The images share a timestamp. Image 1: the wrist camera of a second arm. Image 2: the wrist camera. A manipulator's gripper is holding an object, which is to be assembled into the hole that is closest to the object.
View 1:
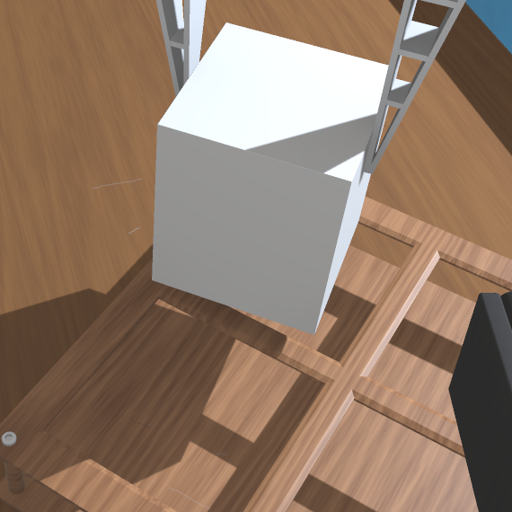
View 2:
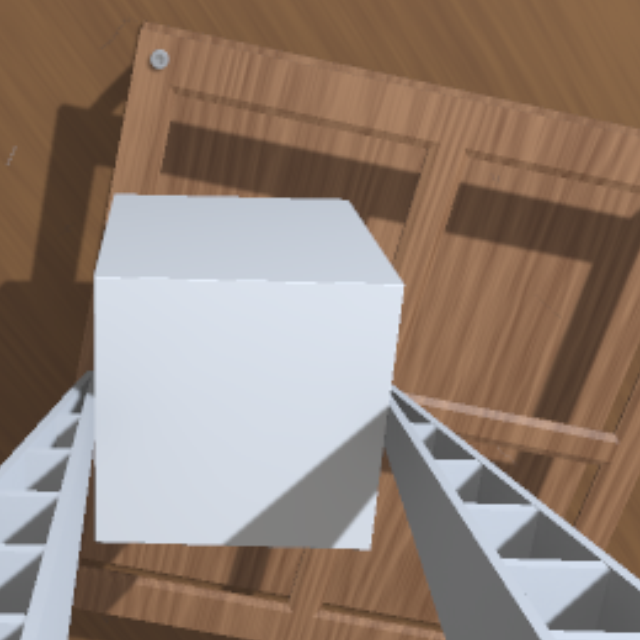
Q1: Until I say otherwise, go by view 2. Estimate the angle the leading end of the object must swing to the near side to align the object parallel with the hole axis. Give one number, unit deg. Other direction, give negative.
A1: -0.5

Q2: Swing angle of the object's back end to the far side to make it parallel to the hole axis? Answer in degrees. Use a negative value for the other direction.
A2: -0.5
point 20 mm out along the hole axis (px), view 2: (278, 271)
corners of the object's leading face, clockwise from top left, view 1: (211, 176), (358, 220), (314, 335), (151, 280)
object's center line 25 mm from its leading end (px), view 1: (267, 194)
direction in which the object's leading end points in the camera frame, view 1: [-0.04, 0.69, 0.73]
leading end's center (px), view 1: (259, 249)
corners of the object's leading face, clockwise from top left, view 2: (114, 193), (347, 199), (326, 412), (113, 406)
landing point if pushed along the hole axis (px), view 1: (255, 273)
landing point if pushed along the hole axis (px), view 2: (223, 293)

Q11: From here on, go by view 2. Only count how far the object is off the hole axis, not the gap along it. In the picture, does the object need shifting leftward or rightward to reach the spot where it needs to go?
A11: It needs shifting rightward.
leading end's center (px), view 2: (225, 307)
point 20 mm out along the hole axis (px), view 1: (306, 218)
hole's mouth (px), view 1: (297, 260)
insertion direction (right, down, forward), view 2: [0.02, -0.41, 0.91]
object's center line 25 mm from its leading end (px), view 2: (230, 345)
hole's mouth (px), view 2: (271, 248)

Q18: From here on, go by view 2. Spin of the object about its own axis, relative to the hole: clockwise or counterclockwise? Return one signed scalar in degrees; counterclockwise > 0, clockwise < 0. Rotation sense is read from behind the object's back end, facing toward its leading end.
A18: 10.3

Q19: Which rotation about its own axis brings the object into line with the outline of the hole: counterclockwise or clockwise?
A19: clockwise

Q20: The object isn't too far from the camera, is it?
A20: Yes, it is.

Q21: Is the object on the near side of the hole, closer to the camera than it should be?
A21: No

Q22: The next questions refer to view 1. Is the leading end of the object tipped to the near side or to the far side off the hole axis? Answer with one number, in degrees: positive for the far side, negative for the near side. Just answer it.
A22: 0.5
